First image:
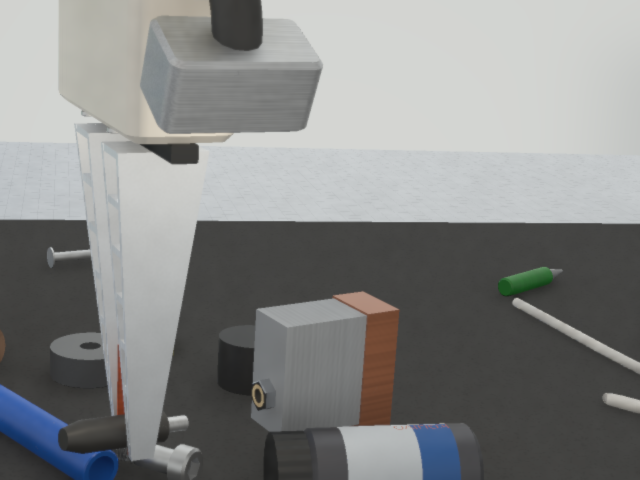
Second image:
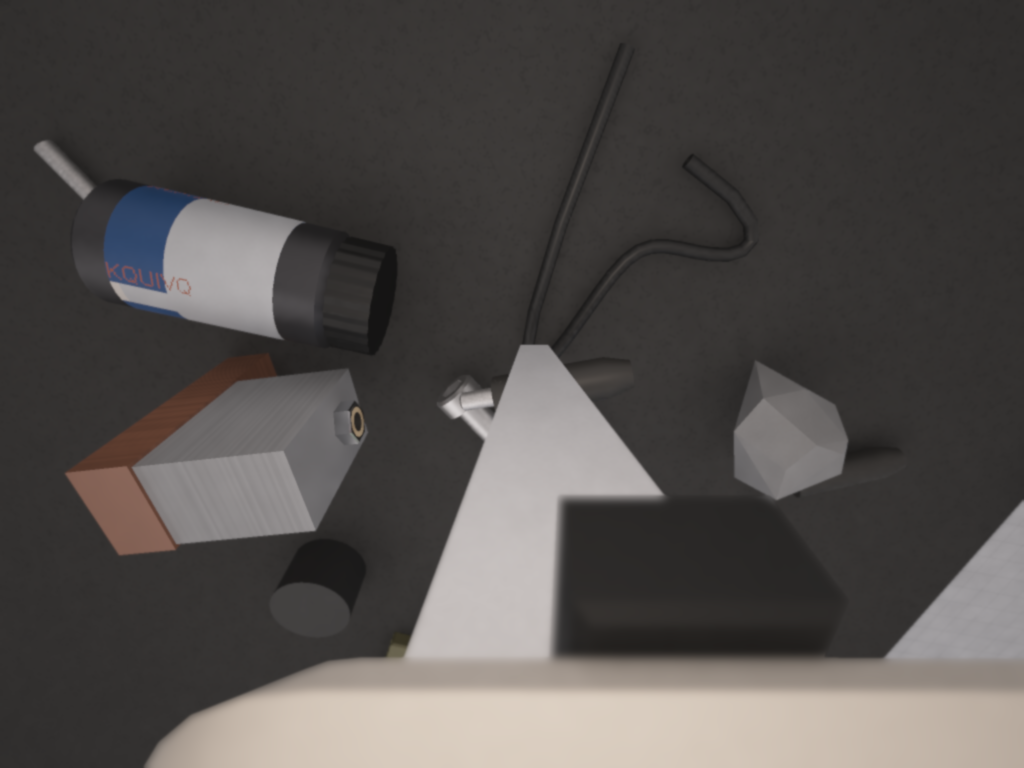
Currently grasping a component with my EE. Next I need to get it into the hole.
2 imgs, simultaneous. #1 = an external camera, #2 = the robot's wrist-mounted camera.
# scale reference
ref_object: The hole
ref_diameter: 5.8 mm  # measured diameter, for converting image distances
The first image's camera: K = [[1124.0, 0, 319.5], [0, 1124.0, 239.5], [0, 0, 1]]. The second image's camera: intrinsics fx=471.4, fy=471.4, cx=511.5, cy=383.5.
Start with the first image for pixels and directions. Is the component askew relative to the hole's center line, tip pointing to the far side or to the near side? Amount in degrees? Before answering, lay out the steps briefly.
Tip at (186, 422)
50 mm back along its center line: (63, 439)
If it were straight, that would be at (55, 447)
The difference has a component of 6.9 px to the near side
At about 0.92 px/mm, that's 6.9 / 0.92 = 7.5 mm
Its tail end leans asin(7.5 / 50) = 9° that way, so its tip points to the far side
Answer: far side, 9 degrees
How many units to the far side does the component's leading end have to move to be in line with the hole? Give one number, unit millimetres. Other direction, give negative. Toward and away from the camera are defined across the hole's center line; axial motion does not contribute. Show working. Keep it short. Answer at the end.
The first image: tip at (186, 422), hole at (258, 395)
The second image: tip at (461, 402), hole at (357, 421)
Let g be the gap along the axis, d the offset away from the first image's camera, and s the offset downward in the first image
s ≈ 4.9 mm
In the first image it looks 27.8 mm out along the axis: 0.88 g + 0.47 d = 27.8
In the second image it looks -2.4 mm across the axis (down is positive): 0.58 d - 0.81 s = -2.4
Solving: g = 30.1 mm, d = 2.7 mm
Answer: -2.7
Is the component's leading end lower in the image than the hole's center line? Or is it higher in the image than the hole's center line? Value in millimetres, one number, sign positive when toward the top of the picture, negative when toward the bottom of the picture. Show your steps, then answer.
Tip at (186, 422), hole at (258, 395)
Gap along the axis ≈ 30.0 mm
Pushed straight in, it lands at (257, 409)
Its miss has a component of 12.9 px toward the bottom of the picture
Scale that way ≈ 2.63 px/mm
Offset = 12.9 / 2.63 = 4.9 mm
Answer: -4.9
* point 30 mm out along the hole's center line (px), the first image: (187, 408)
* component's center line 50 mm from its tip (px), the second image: (631, 373)
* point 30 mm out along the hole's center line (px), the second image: (459, 410)
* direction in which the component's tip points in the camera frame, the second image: [-0.96, 0.17, 0.20]
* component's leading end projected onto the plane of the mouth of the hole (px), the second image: (363, 413)
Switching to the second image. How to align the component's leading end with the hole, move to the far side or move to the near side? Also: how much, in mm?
near side, 5.1 mm
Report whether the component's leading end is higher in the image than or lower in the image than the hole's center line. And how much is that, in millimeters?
higher, 2.4 mm
